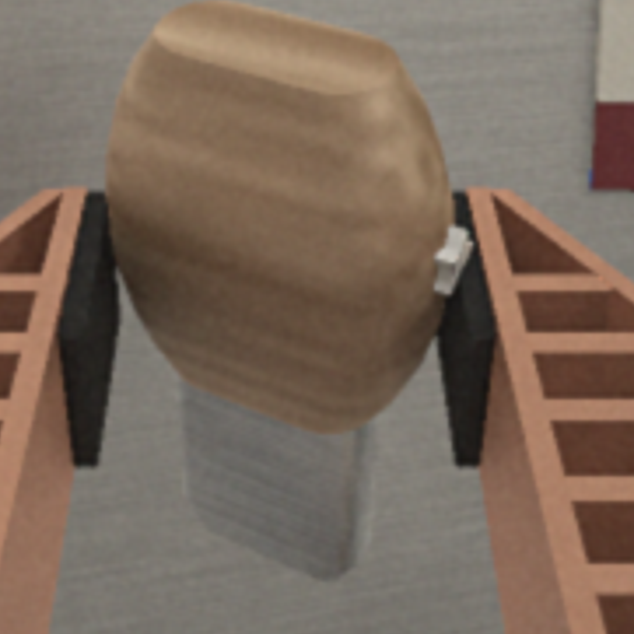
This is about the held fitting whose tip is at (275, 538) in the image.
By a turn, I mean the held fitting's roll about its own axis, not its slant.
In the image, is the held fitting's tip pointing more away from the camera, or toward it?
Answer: away

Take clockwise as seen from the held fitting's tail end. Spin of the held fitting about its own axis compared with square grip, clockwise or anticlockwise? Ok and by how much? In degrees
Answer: clockwise, 27.1°
